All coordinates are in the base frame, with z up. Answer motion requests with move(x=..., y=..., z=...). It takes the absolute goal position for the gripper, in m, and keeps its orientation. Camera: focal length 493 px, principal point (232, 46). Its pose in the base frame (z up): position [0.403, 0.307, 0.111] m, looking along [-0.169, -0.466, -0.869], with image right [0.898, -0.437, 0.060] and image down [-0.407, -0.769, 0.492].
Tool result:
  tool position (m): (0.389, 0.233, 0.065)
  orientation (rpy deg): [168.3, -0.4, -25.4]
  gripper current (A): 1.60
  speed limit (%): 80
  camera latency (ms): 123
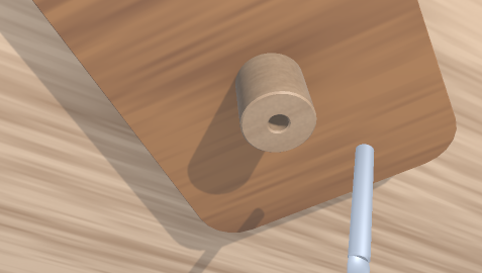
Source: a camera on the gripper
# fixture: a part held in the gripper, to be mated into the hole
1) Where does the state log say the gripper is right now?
(0.389, 0.233, 0.065)
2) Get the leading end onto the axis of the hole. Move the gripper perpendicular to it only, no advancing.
move(x=0.375, y=0.242, z=0.065)
